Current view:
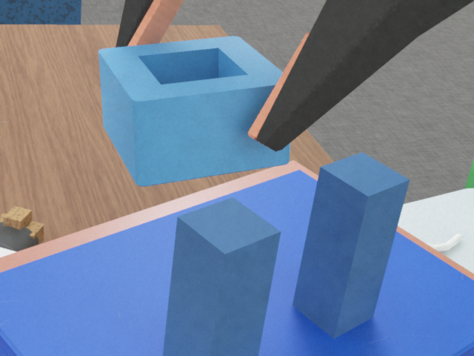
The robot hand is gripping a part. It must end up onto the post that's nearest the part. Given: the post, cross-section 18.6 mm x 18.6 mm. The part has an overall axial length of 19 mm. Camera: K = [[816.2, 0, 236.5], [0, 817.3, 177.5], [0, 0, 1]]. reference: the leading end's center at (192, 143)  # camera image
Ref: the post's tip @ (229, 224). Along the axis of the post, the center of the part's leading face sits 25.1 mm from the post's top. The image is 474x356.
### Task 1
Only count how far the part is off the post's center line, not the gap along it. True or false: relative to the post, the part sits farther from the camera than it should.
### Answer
False
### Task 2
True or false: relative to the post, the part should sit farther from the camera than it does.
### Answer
True
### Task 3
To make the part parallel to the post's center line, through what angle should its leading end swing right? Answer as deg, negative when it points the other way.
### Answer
-6
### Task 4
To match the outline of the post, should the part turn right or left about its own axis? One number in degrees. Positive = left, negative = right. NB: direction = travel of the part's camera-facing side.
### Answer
-21
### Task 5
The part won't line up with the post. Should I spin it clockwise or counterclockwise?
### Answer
Spin it 21° counterclockwise.
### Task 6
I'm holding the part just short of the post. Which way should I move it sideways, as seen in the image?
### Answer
Right.
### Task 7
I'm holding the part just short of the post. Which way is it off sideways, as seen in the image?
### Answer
Left.
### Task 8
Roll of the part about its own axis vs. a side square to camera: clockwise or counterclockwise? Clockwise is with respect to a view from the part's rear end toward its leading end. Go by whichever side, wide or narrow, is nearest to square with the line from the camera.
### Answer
Counterclockwise
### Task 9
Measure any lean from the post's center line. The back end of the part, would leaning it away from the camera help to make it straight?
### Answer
No
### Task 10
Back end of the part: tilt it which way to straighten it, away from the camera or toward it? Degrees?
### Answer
Toward the camera, 3°
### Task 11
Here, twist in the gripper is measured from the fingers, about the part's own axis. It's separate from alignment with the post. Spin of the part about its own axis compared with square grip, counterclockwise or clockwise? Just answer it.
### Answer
Clockwise
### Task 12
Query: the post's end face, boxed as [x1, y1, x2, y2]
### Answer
[177, 197, 281, 254]
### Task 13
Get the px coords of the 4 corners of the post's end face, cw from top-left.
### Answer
(177, 216), (233, 197), (281, 231), (224, 254)
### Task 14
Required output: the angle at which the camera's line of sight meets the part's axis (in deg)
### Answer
65
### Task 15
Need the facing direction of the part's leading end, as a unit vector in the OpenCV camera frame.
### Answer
[-0.01, 0.89, 0.45]
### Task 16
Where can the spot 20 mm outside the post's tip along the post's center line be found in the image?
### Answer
(239, 154)
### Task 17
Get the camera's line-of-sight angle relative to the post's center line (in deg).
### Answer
57
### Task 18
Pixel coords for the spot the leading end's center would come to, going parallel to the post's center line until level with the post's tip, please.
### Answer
(182, 234)
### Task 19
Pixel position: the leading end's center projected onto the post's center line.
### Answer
(242, 135)
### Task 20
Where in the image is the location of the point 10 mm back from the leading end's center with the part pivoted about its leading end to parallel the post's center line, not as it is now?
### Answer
(196, 104)
